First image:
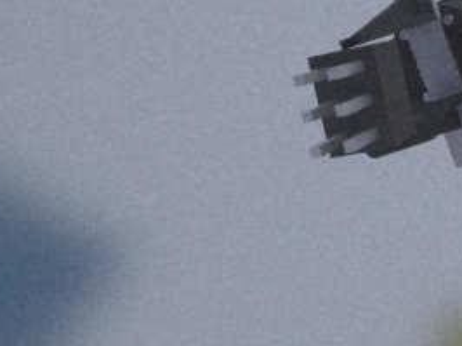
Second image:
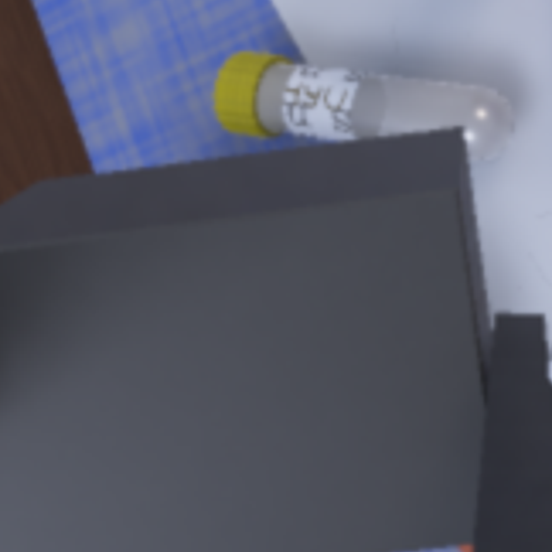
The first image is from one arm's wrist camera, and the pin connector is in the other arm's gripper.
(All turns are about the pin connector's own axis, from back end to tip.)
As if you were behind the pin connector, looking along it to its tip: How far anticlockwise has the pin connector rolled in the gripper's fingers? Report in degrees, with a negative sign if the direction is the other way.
7
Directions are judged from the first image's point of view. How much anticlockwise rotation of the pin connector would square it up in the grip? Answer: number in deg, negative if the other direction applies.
7
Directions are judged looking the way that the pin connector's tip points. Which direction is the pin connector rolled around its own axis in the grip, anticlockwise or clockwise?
anticlockwise
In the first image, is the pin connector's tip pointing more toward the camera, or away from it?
toward
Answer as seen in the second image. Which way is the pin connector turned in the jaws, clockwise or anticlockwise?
anticlockwise
